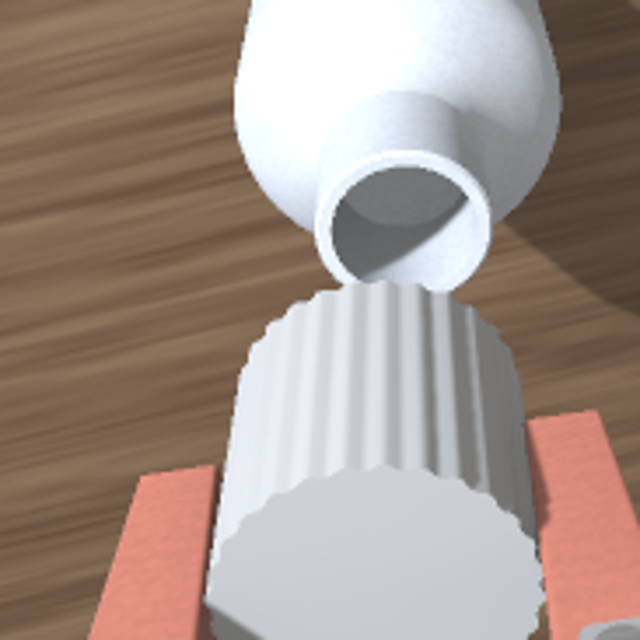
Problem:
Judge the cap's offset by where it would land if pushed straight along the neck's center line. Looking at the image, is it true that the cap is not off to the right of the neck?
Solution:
Yes
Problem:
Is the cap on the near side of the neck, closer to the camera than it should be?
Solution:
Yes
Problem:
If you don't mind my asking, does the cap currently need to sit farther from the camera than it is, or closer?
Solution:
farther
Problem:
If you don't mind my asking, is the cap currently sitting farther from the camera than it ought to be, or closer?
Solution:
closer
